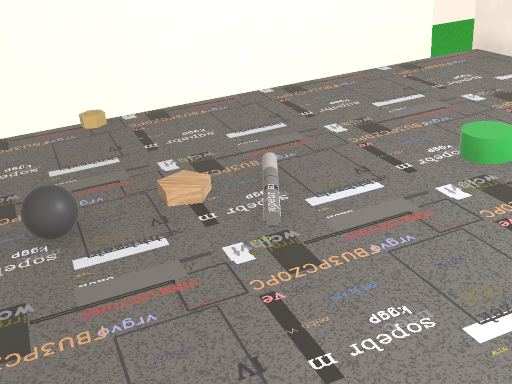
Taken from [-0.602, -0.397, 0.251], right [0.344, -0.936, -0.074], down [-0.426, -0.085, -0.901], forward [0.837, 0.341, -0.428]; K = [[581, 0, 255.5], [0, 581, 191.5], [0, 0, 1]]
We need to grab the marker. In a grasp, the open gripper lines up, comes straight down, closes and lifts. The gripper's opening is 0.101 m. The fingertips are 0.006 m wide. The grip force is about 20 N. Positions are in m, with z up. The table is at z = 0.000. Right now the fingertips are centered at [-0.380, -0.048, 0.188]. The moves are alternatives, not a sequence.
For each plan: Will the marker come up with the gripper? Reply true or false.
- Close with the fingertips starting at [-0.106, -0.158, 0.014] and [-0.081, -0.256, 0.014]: false
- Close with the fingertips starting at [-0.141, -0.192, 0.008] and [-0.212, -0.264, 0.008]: false
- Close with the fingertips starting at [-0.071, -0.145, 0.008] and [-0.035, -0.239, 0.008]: true
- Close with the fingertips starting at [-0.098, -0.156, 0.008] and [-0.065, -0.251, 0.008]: true
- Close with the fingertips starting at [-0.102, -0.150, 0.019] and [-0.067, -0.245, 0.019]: false
